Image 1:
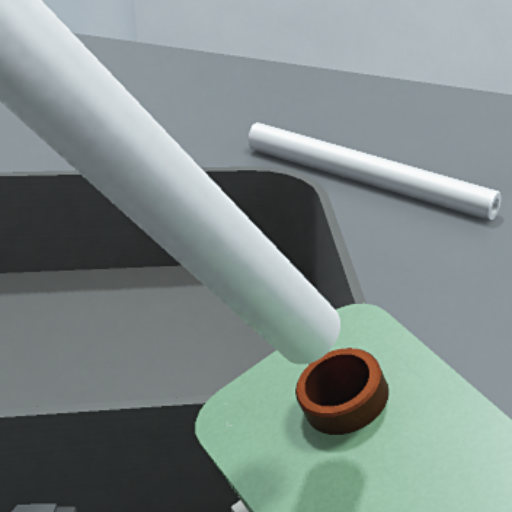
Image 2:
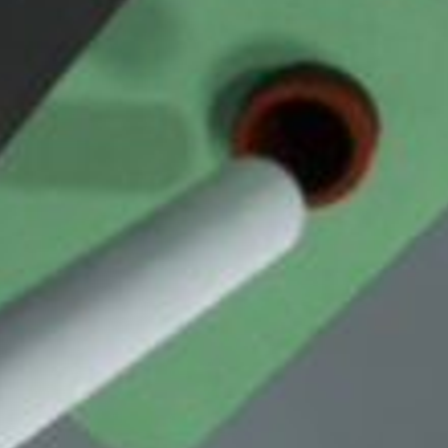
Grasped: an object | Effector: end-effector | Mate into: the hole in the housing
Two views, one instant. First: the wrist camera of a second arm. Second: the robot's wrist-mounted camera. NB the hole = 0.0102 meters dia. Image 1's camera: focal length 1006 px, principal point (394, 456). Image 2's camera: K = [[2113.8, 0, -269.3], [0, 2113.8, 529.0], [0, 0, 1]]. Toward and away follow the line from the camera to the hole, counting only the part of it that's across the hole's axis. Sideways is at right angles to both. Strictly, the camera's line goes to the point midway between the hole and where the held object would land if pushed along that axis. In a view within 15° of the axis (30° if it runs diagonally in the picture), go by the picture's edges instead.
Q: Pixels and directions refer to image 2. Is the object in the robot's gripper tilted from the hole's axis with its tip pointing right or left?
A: right

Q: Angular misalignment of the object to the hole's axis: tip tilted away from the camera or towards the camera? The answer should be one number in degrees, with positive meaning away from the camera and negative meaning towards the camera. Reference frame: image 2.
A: 2

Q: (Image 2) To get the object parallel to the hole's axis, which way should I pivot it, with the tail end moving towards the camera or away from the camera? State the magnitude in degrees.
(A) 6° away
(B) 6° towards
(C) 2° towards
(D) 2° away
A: D

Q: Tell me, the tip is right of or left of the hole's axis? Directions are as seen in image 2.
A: left

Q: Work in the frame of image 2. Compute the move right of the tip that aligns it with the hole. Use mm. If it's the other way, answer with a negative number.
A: 1.6

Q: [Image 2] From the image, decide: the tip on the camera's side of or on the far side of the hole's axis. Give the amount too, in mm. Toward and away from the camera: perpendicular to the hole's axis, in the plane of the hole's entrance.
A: far side, 1.5 mm

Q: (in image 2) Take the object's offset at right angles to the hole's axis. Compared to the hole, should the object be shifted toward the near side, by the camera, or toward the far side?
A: Toward the near side, 1.5 mm.
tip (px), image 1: (310, 333)
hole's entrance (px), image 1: (336, 379)
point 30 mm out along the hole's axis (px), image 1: (261, 226)
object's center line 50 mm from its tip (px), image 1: (52, 82)
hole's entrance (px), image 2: (299, 147)
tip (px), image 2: (252, 208)
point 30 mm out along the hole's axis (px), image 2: (236, 288)
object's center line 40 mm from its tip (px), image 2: (40, 352)
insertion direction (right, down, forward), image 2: [0.38, -0.53, 0.76]
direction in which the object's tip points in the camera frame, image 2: [0.59, -0.39, 0.71]
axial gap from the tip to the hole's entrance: 12.3 mm
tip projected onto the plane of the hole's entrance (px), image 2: (277, 154)
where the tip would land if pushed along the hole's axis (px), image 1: (338, 390)

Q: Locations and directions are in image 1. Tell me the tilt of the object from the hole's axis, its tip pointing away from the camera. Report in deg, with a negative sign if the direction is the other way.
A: 6

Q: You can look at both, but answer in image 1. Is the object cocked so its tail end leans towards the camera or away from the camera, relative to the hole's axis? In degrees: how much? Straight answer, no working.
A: towards, 6°

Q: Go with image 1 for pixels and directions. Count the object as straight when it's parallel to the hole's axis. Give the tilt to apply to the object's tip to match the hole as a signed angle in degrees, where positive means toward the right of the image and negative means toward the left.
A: -14°

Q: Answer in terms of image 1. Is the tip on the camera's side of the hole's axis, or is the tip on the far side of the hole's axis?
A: camera's side
